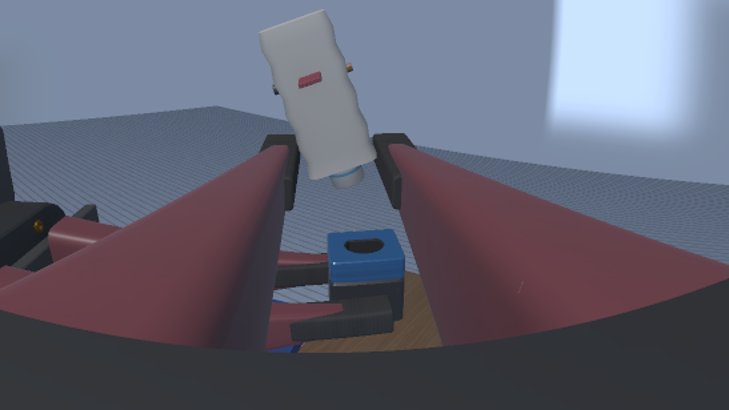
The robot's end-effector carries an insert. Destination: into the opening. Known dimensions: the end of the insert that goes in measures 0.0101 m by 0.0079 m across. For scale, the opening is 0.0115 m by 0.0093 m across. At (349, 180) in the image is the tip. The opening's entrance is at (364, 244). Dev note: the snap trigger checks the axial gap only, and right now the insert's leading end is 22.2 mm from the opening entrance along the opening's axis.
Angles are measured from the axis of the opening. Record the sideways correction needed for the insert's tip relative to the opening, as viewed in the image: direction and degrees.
Left, 17°
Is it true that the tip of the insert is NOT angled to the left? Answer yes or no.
yes
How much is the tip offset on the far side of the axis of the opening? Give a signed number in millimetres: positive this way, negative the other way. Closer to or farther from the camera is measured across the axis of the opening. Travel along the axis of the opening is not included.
-1.3
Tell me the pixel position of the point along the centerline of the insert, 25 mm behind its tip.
(321, 105)
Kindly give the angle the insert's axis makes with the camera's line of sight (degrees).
67
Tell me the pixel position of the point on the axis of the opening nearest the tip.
(363, 179)
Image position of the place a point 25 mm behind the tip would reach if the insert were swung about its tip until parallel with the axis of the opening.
(347, 98)
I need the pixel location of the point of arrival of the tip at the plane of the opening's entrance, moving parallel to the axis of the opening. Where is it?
(350, 246)
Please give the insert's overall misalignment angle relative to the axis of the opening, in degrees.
18
